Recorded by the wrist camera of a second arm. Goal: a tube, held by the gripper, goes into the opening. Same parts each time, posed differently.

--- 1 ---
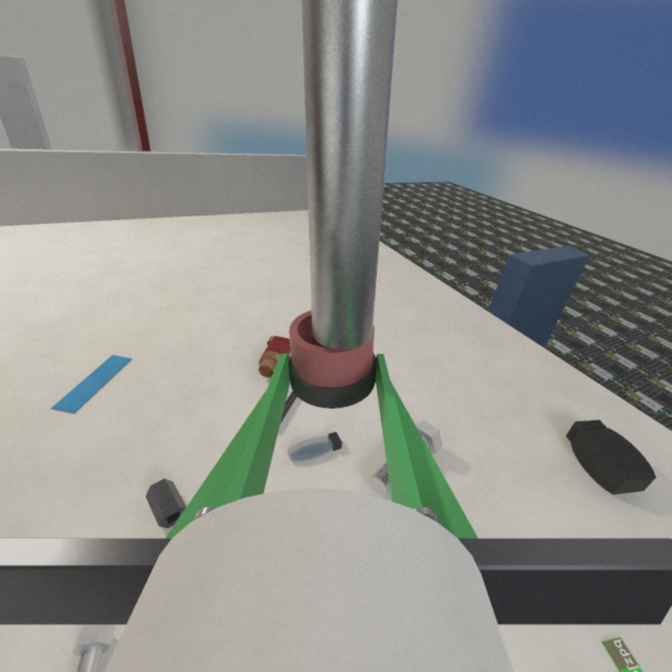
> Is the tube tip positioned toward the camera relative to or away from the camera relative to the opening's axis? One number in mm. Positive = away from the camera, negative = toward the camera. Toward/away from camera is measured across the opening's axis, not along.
-5.6
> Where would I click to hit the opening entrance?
[331, 327]
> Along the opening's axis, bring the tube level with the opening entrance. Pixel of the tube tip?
[342, 336]

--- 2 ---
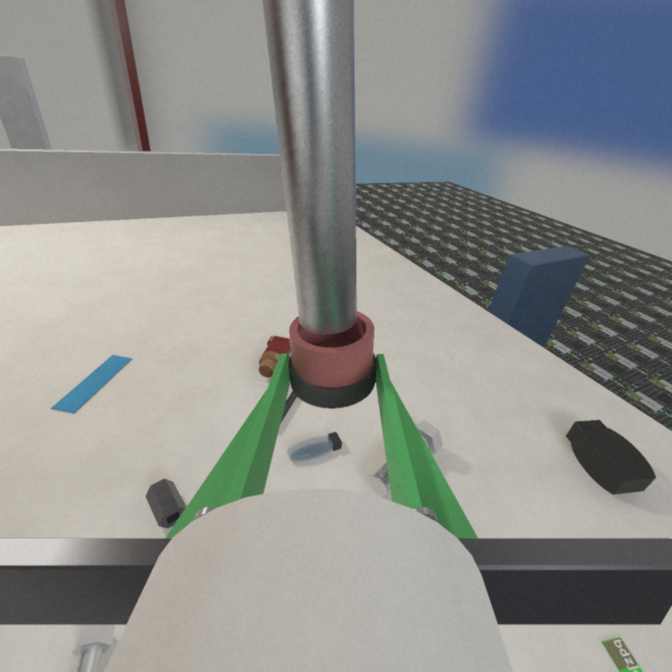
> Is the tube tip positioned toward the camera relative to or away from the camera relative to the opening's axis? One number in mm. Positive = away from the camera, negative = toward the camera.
2.3
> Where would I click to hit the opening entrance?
[331, 327]
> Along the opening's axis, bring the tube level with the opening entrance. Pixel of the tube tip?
[328, 324]

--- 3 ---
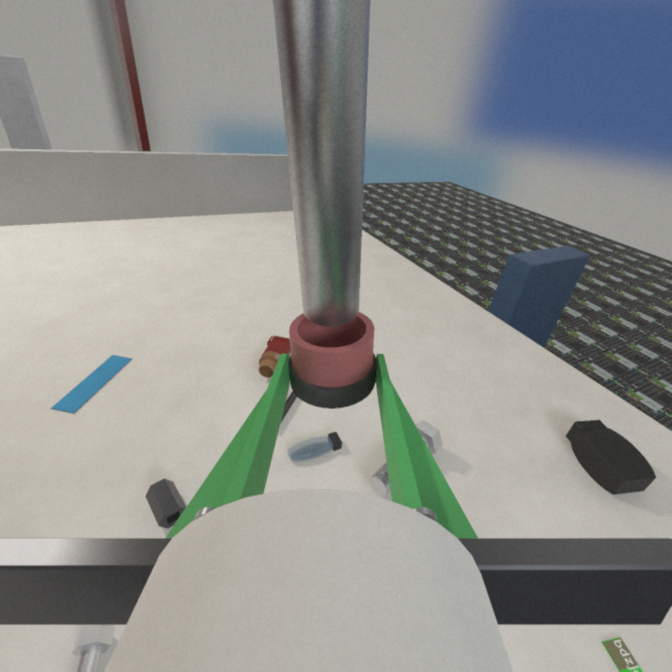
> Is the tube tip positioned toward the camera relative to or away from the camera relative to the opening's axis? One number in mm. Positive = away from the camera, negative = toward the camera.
7.2
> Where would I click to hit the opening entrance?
[331, 327]
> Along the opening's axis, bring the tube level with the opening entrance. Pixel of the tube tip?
[331, 317]

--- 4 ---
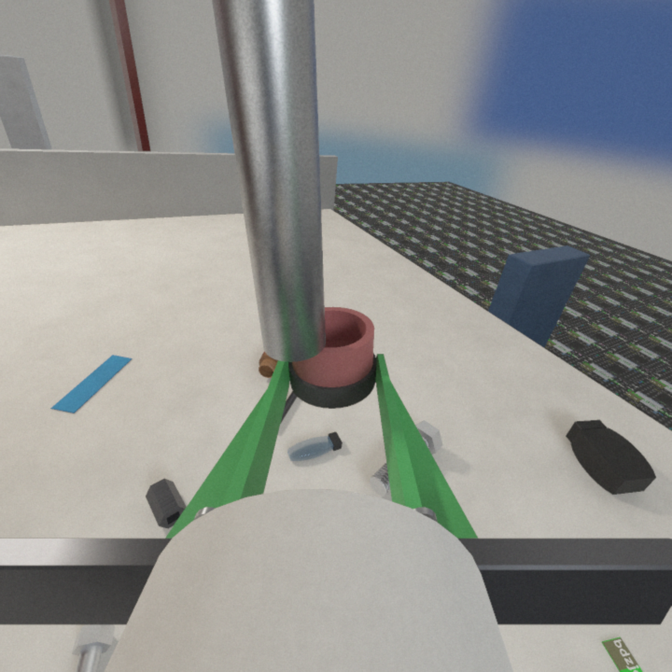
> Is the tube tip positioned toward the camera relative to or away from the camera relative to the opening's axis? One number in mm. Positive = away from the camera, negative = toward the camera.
-9.5
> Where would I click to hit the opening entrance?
[331, 327]
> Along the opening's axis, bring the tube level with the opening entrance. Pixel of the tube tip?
[294, 344]
